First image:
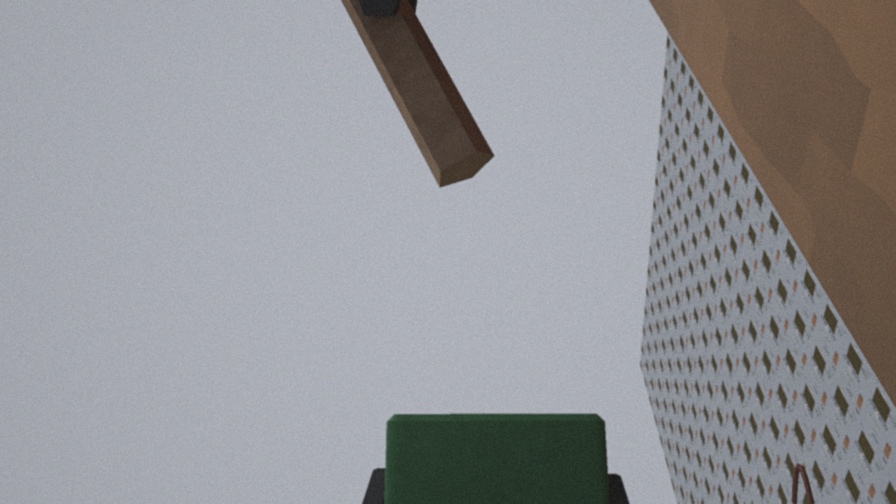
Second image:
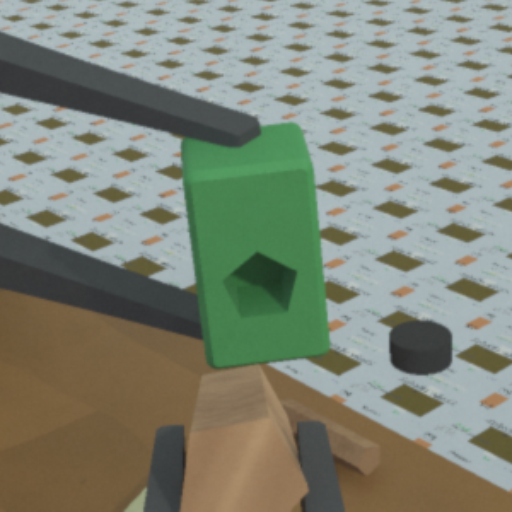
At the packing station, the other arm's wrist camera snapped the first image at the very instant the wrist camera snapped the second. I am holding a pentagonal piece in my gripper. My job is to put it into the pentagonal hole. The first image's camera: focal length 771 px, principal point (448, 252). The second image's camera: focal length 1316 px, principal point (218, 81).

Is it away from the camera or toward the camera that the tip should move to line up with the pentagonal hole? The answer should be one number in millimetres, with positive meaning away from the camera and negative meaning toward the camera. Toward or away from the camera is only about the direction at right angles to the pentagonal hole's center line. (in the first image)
6.6

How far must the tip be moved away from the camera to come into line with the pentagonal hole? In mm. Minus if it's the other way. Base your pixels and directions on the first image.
6.6
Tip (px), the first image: (464, 169)
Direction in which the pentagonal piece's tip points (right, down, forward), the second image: [0.01, 0.11, 0.99]
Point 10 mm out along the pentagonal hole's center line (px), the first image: (509, 365)
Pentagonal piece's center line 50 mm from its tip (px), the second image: (240, 478)
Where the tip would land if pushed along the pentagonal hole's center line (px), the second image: (219, 248)
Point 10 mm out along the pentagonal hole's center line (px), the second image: (265, 315)
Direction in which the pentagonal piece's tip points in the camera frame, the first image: [0.44, 0.86, -0.27]
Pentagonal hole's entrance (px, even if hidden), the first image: (511, 418)
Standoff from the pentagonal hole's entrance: 48.7 mm
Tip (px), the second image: (238, 409)
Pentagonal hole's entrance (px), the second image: (261, 287)
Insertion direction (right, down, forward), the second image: [-0.05, -0.34, 0.94]

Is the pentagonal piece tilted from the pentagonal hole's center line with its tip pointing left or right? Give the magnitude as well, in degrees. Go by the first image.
Right, 26.3 degrees

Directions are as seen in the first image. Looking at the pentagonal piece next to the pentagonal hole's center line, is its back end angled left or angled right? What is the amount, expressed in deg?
Left, 26.3 degrees
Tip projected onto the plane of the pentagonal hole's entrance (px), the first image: (466, 415)
